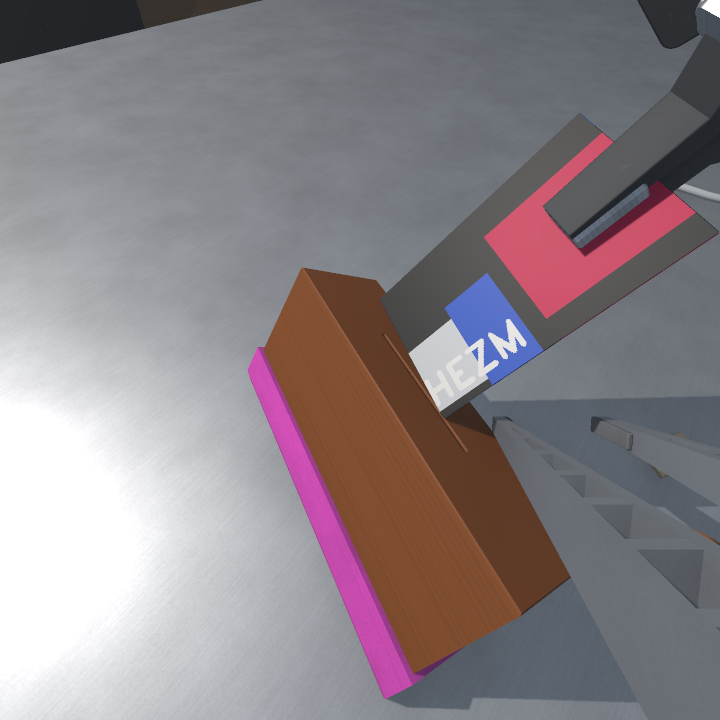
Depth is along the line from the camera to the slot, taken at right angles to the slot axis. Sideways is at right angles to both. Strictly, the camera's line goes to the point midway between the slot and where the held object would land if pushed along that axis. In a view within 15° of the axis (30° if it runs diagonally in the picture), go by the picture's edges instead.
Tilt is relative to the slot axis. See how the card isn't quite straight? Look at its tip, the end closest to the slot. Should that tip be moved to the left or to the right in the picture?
Right
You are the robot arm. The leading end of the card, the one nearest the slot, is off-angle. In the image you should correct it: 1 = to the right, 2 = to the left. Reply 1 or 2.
1
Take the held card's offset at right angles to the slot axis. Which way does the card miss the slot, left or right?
left
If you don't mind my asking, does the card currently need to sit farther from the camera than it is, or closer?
closer
